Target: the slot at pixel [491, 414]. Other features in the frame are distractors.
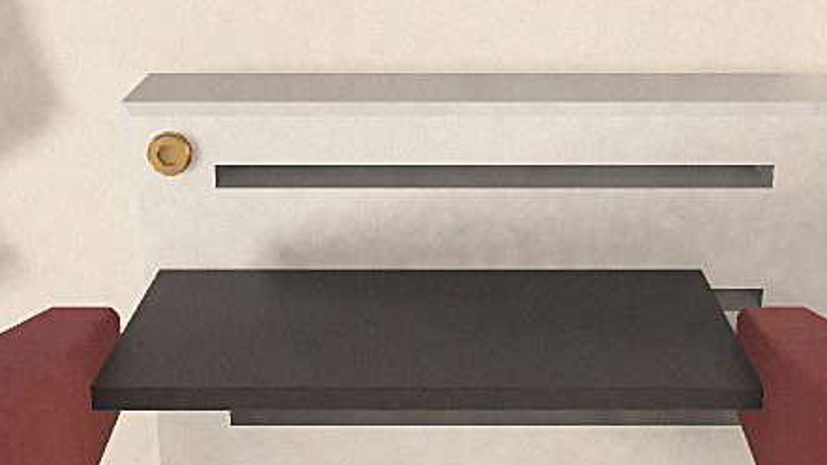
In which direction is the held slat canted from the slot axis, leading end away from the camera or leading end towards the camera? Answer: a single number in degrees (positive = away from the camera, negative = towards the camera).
0.1

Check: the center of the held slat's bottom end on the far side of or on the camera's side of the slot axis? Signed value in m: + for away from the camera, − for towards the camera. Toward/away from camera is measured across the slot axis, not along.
-0.018

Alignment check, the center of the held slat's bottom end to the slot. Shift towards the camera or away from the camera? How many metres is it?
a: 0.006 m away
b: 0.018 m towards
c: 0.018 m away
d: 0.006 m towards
c
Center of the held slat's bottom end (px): [430, 278]
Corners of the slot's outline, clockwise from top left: [229, 404], [752, 404], [751, 425], [230, 425]
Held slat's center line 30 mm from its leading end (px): [427, 377]
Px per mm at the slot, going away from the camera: 7.5
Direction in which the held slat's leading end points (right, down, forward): [0.00, -0.38, 0.93]

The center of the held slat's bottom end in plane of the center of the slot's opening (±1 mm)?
Yes
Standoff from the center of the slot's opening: 0.000 m
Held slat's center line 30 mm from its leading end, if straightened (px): [427, 377]
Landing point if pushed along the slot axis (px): [430, 278]
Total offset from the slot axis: 0.019 m
